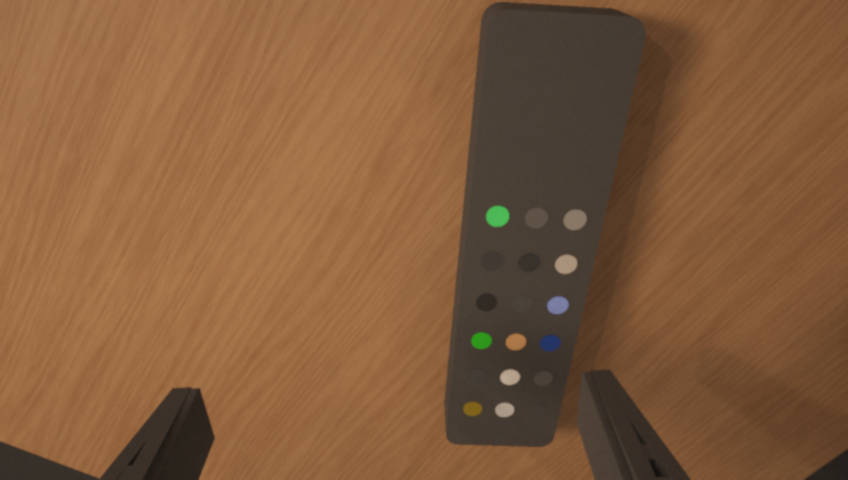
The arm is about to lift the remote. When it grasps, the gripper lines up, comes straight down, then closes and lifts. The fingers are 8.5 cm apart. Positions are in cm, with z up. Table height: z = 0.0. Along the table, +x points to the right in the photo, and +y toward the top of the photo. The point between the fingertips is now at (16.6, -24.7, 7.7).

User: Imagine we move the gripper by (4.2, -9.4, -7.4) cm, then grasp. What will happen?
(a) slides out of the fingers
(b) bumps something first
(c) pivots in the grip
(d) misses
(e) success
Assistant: d

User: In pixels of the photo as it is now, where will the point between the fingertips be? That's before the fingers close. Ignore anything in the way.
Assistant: (505, 440)
